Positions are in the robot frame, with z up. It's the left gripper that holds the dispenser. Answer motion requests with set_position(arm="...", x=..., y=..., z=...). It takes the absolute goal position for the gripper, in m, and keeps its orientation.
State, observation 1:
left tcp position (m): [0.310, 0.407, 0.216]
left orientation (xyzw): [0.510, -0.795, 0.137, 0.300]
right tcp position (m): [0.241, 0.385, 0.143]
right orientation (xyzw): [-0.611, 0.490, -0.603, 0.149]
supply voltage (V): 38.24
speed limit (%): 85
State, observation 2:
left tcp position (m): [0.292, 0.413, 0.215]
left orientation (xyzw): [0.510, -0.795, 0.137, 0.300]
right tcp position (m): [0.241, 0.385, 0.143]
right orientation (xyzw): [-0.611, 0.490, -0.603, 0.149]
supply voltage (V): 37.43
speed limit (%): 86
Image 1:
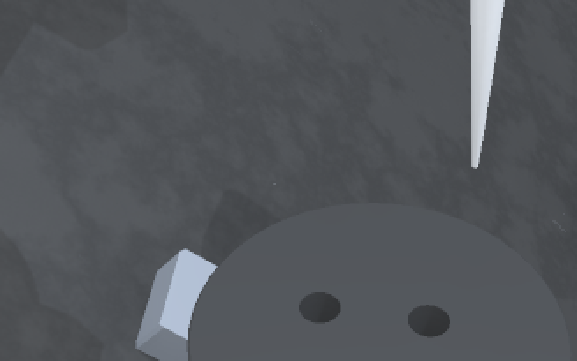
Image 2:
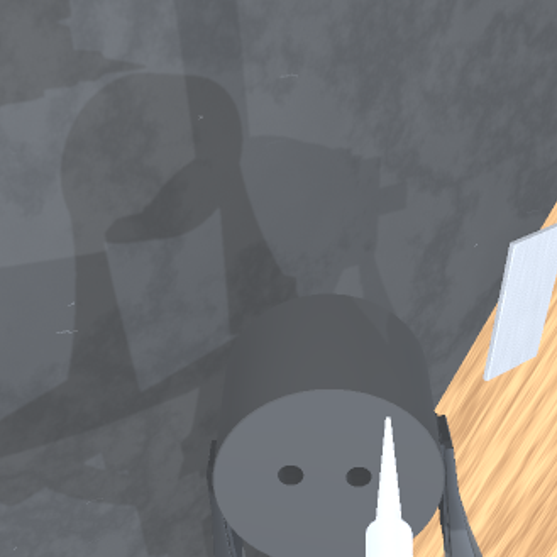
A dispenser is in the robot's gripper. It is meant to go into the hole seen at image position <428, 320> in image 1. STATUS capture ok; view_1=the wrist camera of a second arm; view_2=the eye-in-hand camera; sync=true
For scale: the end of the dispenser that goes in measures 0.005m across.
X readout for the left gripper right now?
0.292
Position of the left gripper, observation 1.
[0.310, 0.407, 0.216]
